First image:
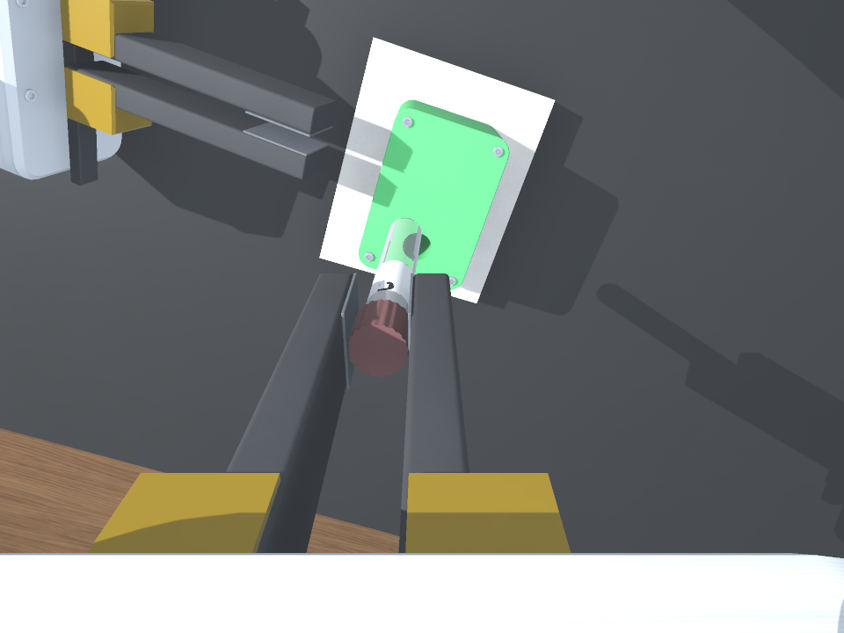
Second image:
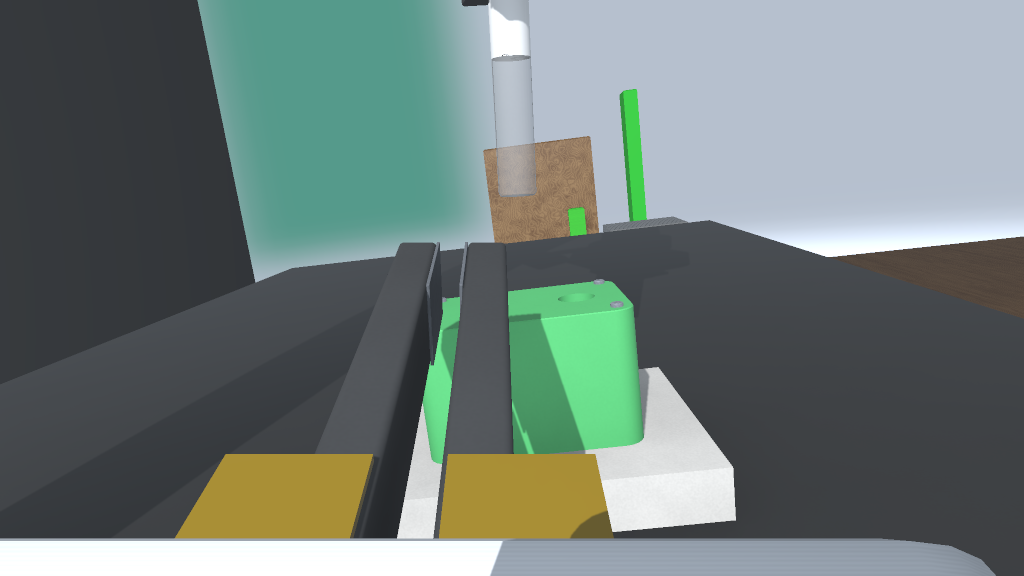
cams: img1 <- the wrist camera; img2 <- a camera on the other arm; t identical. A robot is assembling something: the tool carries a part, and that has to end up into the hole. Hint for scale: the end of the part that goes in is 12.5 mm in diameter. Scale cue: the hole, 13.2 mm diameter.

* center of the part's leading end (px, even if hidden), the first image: x=405, y=232
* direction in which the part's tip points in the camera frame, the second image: [0.06, 0.97, 0.23]
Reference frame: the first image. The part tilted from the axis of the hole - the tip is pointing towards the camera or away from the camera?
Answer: towards
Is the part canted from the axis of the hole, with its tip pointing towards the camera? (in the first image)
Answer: yes
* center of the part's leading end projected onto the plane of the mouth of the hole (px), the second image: x=530, y=308
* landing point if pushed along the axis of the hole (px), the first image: x=408, y=207
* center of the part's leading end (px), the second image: x=517, y=195
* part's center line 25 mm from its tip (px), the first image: x=399, y=257
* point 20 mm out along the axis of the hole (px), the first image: x=416, y=261
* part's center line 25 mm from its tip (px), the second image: x=513, y=117
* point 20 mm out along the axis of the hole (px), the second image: x=570, y=242
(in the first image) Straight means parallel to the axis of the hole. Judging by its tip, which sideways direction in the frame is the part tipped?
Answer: Right
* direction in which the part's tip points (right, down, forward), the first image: [0.05, -0.48, 0.88]
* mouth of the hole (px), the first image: x=416, y=246
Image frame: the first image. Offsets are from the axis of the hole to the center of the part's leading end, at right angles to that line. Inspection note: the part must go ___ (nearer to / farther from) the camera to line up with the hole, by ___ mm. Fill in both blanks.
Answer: Farther from, 18.2 mm
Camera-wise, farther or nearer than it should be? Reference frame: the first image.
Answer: Nearer
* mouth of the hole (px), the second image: x=576, y=297
